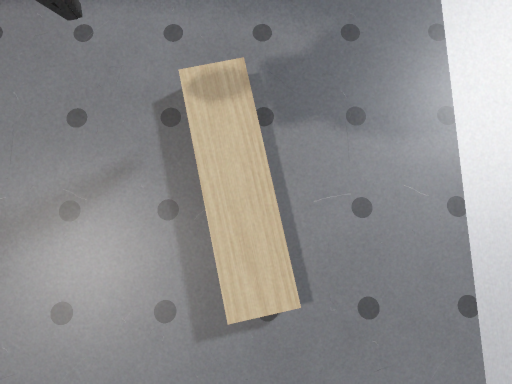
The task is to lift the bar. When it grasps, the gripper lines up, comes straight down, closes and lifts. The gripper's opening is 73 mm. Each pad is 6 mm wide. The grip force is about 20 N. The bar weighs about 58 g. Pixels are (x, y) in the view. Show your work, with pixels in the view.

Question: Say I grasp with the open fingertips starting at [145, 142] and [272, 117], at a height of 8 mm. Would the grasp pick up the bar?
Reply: Way in: clear.
The fingers overlap it by 12 mm from their tips.
Width at the pads: 37 mm
Once gripped, the pads press on it about 5° from head-on.
Weight: about 58 g
Center of mass: [237, 185], 35 mm horizontally from the middle of where it's gripped
The pads can hold that.
Answer: Yes.
